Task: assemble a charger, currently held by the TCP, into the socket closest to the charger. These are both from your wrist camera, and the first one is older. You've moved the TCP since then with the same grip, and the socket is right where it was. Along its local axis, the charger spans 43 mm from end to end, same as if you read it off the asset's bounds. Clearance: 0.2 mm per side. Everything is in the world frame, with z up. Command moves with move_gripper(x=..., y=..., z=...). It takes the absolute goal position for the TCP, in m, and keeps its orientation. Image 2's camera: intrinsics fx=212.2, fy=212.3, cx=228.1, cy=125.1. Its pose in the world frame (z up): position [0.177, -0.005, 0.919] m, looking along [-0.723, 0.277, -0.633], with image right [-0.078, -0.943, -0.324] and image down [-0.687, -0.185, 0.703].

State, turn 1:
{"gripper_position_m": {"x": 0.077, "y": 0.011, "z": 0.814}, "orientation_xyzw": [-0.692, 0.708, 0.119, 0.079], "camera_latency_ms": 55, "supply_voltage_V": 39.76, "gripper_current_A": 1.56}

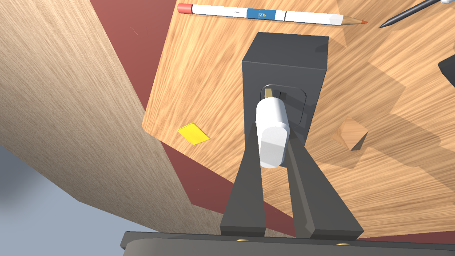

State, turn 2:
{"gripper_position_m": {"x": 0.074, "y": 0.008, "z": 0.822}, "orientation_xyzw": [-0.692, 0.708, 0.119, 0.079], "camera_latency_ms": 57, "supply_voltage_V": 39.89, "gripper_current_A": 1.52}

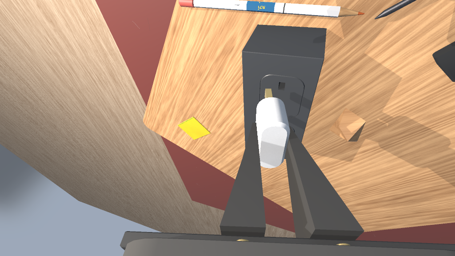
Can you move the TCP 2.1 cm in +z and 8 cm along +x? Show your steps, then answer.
Now at {"x": 0.074, "y": 0.008, "z": 0.822}
Move by {"x": 0.080, "y": 0.000, "z": 0.021}
x: 0.074 + 0.080 = 0.154
y: 0.008 + 0.000 = 0.008
z: 0.822 + 0.021 = 0.843
Final answer: move_gripper(x=0.154, y=0.008, z=0.843)

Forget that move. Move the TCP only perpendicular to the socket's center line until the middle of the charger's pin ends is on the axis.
move_gripper(x=0.072, y=0.000, z=0.822)

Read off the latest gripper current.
1.52 A
